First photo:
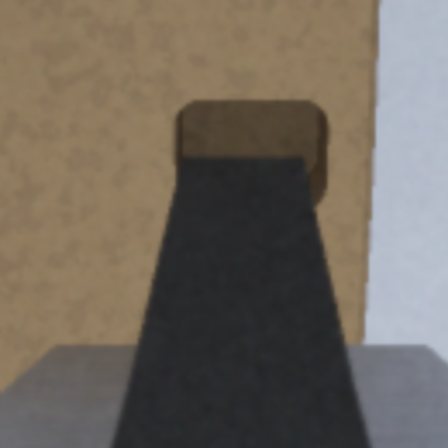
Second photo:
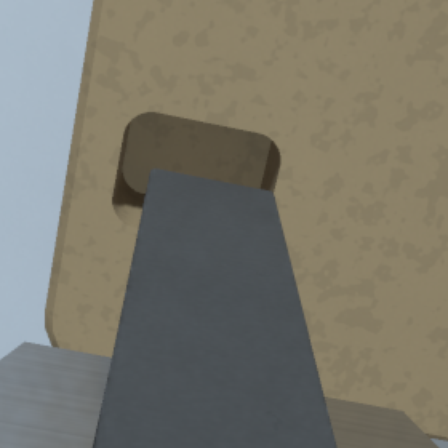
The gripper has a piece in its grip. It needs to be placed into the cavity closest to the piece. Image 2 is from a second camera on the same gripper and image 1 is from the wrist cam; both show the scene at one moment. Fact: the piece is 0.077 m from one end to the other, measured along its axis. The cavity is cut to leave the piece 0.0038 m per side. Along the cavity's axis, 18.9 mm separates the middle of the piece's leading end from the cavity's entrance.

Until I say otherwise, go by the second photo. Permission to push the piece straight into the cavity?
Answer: Yes. It's lined up and straight, so slide it straight in.
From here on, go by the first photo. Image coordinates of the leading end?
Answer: (242, 194)
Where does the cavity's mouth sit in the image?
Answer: (251, 156)
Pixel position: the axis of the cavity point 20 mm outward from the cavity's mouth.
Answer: (252, 194)
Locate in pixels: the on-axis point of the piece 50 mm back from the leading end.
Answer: (241, 363)
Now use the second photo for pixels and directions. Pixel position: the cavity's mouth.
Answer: (195, 181)
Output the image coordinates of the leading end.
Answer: (205, 218)
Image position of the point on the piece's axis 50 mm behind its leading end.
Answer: (205, 393)
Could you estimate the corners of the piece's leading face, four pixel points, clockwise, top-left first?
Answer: (151, 166), (275, 191), (257, 267), (136, 244)
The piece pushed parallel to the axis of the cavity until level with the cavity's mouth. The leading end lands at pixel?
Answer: (205, 181)
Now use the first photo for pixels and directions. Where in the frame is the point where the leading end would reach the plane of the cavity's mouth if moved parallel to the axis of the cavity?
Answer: (242, 158)
